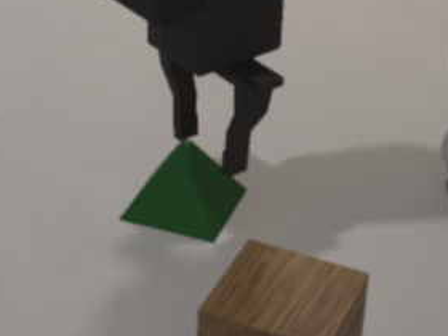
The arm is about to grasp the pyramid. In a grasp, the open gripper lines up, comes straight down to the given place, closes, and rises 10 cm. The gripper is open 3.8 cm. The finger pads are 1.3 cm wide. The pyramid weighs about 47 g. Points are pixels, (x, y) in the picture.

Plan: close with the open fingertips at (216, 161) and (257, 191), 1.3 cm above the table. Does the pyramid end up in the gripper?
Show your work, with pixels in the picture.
Way in: clear.
The fingers overlap it by 0.5 cm from their tips.
They meet a corner or a slope.
That's too steep for friction to hold.
Answer: No.
